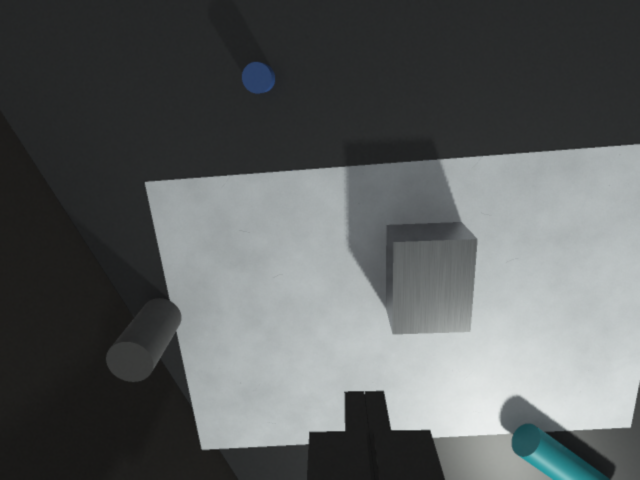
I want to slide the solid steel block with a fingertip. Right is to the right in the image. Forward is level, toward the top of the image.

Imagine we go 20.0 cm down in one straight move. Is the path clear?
Yes.
